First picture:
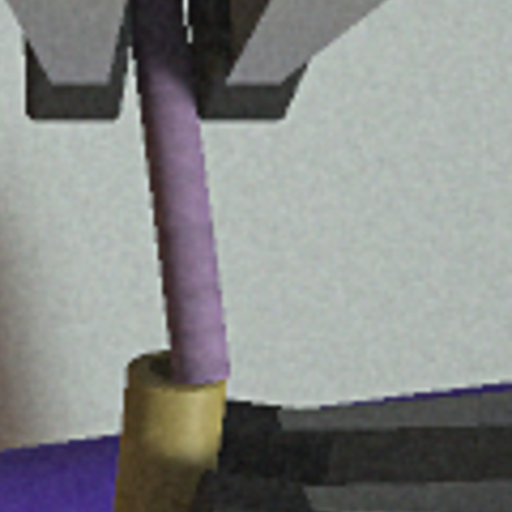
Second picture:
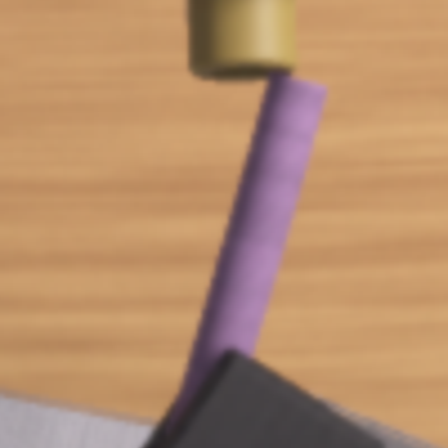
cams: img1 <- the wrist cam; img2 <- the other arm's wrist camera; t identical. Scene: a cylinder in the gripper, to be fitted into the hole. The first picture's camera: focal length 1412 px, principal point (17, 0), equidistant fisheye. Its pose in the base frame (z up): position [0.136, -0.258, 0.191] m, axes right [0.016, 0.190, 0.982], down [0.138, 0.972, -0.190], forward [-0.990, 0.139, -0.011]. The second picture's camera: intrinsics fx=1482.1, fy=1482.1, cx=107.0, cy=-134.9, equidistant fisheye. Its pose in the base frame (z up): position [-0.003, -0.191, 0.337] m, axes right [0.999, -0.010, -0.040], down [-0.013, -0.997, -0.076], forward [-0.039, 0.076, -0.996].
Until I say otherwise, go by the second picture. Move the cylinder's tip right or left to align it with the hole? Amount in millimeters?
5 mm left
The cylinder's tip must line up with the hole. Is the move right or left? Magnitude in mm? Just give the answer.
5 mm left
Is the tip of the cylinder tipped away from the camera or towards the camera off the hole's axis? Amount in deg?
9° towards
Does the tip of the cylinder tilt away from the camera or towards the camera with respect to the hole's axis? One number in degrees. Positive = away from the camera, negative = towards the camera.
-9
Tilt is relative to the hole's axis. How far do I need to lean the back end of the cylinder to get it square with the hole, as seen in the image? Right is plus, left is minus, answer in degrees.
17°
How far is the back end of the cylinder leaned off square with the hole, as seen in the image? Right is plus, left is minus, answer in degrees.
-17°
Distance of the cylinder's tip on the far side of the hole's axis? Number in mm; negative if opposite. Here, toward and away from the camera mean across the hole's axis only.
-1
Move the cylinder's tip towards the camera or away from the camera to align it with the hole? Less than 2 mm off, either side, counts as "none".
none
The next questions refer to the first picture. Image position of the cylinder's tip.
(202, 379)
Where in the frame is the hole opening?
(177, 368)
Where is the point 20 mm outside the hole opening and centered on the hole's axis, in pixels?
(196, 178)
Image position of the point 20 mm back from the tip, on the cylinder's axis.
(177, 177)
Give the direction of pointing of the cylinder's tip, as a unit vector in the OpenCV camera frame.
[0.12, 0.98, -0.14]
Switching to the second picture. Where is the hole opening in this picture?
(242, 73)
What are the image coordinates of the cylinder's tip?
(298, 79)
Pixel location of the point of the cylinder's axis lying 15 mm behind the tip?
(255, 236)
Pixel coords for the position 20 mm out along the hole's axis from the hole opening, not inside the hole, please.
(246, 287)
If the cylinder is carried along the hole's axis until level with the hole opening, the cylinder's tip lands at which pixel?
(298, 68)
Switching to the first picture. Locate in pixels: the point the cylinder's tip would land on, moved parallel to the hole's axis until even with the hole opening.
(201, 388)
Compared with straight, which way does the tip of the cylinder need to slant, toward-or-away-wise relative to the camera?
Away from the camera
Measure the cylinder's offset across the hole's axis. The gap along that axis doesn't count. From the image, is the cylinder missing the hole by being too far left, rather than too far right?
No
